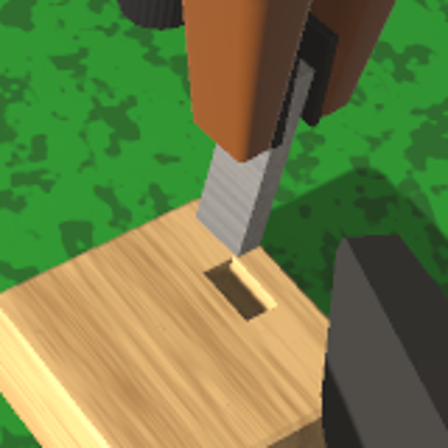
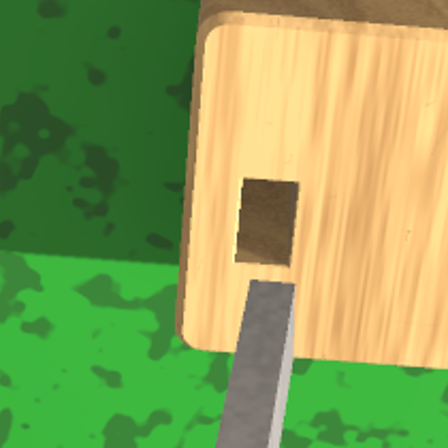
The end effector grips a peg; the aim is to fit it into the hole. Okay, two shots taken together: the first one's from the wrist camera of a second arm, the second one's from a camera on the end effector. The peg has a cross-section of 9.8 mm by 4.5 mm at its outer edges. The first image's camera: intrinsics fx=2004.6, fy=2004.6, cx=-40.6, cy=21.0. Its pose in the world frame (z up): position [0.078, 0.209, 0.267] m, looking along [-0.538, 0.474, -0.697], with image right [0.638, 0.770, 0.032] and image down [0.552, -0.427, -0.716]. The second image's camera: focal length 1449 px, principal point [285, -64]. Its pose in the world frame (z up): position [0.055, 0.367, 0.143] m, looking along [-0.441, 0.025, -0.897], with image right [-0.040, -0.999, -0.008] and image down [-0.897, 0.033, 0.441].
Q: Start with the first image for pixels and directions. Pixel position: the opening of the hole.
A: [239, 288]

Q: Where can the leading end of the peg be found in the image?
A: [227, 232]

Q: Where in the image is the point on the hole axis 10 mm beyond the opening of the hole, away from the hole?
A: [248, 247]

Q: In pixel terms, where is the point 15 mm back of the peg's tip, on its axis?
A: [247, 163]

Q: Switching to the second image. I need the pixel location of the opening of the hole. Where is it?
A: [265, 223]

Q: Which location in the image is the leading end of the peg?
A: [272, 319]

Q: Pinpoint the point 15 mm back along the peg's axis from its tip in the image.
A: [252, 428]

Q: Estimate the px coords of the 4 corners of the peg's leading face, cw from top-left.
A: [250, 279], [295, 283], [293, 358], [249, 354]

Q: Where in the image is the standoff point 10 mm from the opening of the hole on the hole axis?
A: [263, 285]

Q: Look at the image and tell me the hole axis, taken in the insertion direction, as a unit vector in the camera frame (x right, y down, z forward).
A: [0.01, -0.44, 0.90]

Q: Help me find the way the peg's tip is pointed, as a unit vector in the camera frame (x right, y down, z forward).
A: [0.11, -0.43, 0.89]

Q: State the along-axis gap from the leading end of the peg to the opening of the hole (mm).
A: 10 mm

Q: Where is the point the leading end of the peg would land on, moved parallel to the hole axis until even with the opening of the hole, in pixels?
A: [273, 253]

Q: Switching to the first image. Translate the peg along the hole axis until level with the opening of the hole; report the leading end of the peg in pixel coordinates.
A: [218, 274]

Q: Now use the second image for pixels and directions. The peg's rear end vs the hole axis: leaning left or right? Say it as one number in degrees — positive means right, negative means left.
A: -6

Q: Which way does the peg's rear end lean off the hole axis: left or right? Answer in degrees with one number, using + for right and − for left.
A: -6

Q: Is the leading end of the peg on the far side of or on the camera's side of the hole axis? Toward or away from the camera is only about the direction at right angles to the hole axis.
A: Far side

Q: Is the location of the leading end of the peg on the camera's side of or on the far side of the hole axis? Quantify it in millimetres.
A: Far side, 4 mm

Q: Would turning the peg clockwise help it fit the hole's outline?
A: Yes.

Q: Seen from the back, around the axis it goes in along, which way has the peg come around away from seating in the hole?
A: Counterclockwise

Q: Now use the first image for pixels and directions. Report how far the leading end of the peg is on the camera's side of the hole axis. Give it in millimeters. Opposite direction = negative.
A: -2
